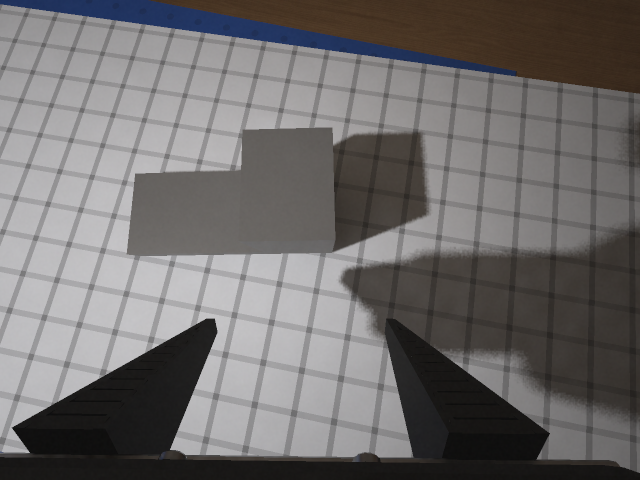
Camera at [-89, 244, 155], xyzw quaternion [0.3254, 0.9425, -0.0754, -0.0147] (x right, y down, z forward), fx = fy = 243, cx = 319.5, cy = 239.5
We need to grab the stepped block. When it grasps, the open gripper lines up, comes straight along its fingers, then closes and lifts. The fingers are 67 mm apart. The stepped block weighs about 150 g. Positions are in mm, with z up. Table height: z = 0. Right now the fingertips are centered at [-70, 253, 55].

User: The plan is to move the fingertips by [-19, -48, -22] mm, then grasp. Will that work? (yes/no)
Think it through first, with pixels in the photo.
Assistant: Open fingertips: [213, 217] and [342, 216]
Their height above the table: 33 mm
Way in: clear.
The fingers overlap it by 27 mm from their tips.
Width at the pads: 41 mm
Once gripped, the pads press on it head-on.
Weight: about 150 g
Center of mass: [263, 206]
The pads can hold that.
Answer: yes

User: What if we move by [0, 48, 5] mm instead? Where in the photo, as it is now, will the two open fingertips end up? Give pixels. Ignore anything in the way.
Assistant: [285, 439] and [477, 441]

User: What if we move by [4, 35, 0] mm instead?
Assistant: [260, 408] and [439, 410]

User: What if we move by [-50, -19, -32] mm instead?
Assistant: [296, 229] and [418, 228]

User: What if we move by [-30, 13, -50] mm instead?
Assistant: [306, 294] and [417, 294]

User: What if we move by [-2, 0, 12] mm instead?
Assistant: [206, 327] and [398, 328]
